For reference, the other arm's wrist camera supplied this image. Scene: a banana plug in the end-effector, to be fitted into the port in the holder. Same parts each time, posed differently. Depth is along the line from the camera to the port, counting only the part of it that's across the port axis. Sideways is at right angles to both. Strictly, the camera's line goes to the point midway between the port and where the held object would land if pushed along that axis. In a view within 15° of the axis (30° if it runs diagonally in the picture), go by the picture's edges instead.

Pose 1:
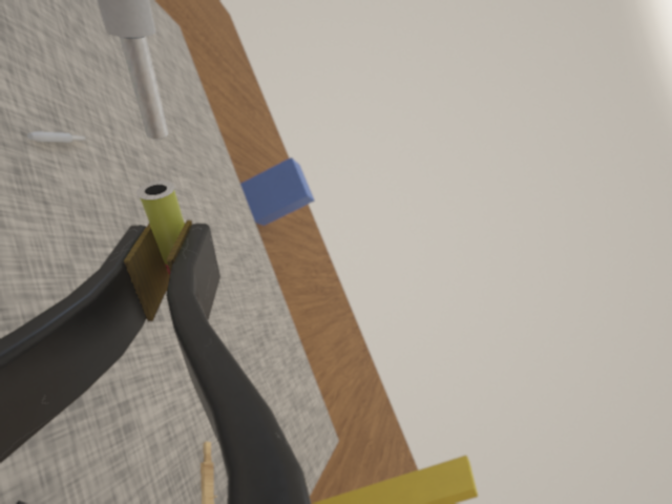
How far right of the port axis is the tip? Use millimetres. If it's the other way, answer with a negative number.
3.5

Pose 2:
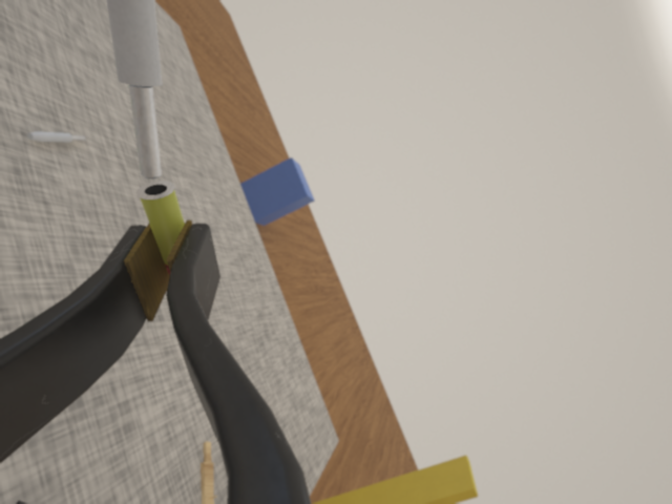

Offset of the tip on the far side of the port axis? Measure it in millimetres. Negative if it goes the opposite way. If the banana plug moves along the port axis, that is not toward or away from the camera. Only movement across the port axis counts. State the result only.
0.1

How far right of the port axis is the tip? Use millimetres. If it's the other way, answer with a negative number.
0.0

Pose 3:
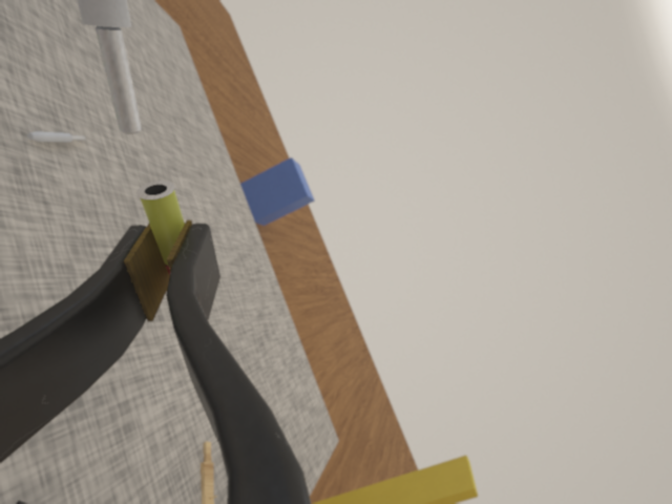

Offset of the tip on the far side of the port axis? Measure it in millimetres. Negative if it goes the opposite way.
2.8

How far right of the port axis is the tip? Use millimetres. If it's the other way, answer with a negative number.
-0.8

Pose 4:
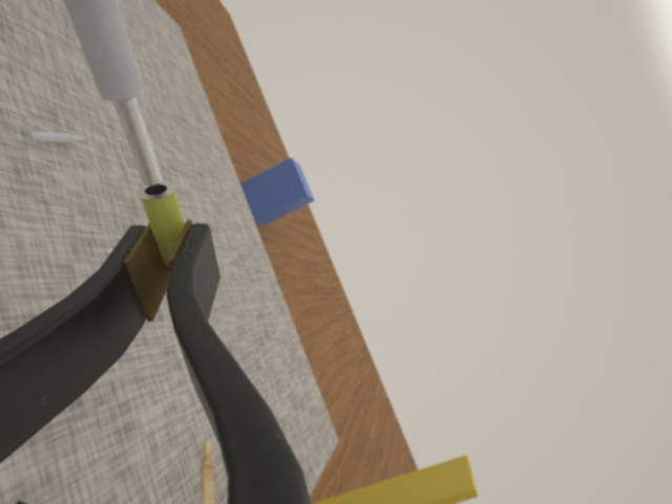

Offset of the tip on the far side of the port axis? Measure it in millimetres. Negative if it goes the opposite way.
0.0

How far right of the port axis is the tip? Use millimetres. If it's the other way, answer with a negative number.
0.0
